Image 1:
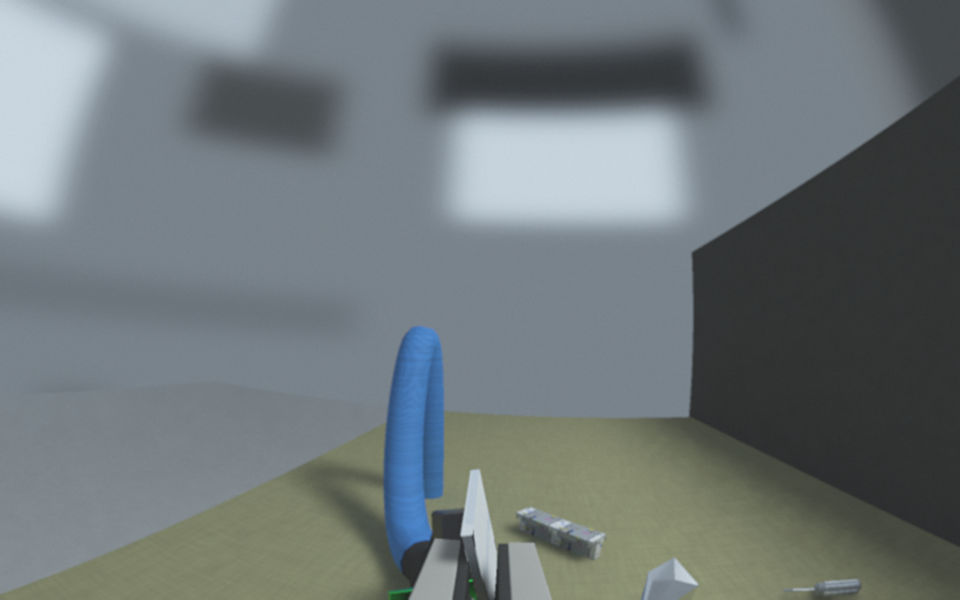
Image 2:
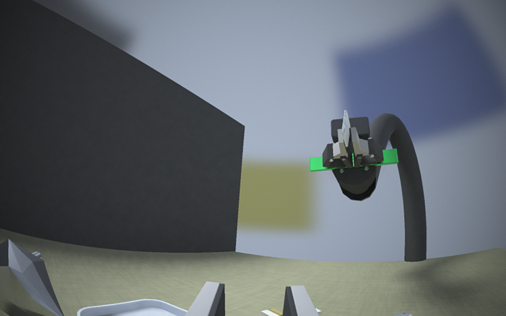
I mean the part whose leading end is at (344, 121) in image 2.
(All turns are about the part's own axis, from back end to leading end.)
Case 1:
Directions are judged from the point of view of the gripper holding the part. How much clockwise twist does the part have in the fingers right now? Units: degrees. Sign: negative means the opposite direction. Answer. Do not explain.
-13
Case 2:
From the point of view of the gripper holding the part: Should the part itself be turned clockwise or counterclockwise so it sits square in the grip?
clockwise
